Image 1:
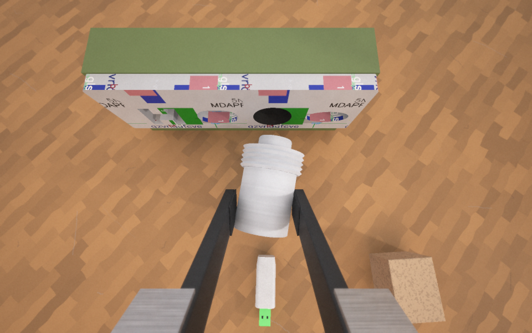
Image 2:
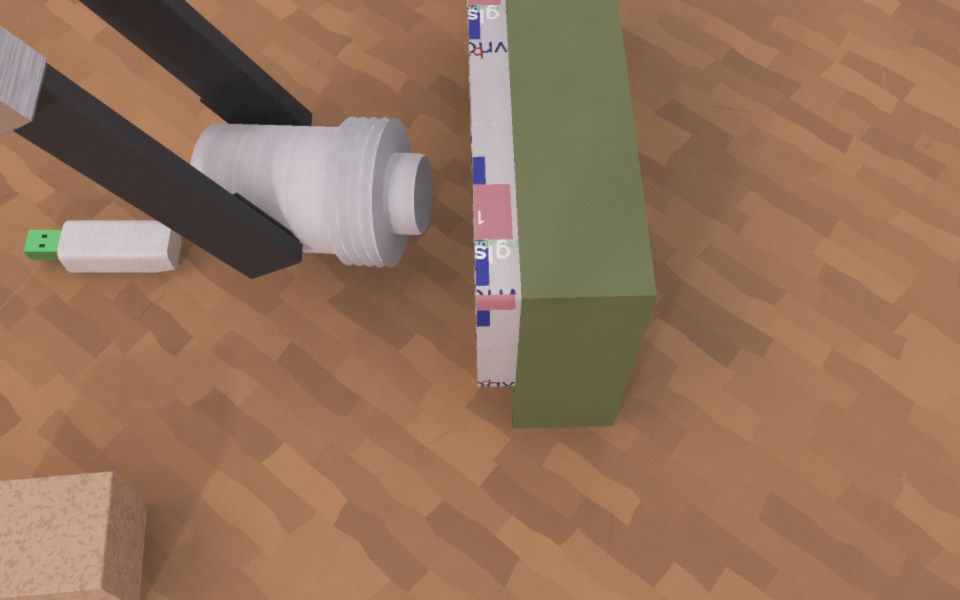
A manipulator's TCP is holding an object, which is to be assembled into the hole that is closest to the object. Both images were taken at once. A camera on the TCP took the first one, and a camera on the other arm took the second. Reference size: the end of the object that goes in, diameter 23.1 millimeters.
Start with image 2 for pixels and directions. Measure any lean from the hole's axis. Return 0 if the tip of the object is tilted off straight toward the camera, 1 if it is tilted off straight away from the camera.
0

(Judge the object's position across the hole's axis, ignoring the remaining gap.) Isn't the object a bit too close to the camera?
No

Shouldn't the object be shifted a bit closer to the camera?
Yes

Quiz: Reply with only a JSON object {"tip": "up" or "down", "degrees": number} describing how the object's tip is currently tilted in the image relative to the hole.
{"tip": "down", "degrees": 4}

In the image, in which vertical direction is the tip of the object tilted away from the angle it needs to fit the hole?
Down

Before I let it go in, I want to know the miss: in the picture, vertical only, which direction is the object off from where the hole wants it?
Down
